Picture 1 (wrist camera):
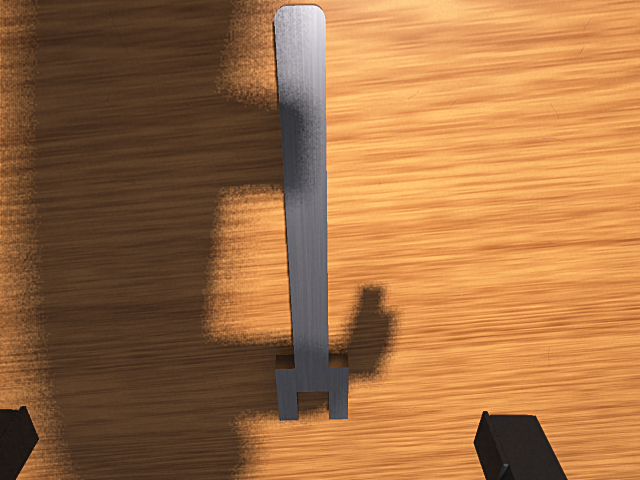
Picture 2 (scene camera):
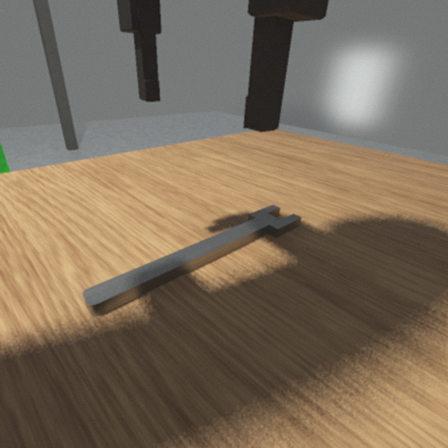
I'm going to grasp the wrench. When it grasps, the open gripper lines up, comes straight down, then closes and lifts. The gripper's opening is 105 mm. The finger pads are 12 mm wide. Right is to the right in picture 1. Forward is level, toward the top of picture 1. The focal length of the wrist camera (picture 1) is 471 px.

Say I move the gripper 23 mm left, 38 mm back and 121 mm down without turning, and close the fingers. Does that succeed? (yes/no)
yes

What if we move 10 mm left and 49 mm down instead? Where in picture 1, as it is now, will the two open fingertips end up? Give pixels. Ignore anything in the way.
(78, 295) and (401, 301)

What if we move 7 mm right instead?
(61, 422) and (504, 426)

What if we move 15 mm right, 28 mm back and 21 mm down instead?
(147, 423) and (489, 426)

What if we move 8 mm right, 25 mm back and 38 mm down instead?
(140, 375) and (454, 379)

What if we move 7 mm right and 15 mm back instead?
(78, 461) and (493, 464)

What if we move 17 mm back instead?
(54, 467) and (466, 470)

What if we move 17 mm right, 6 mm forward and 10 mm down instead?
(115, 370) and (534, 376)
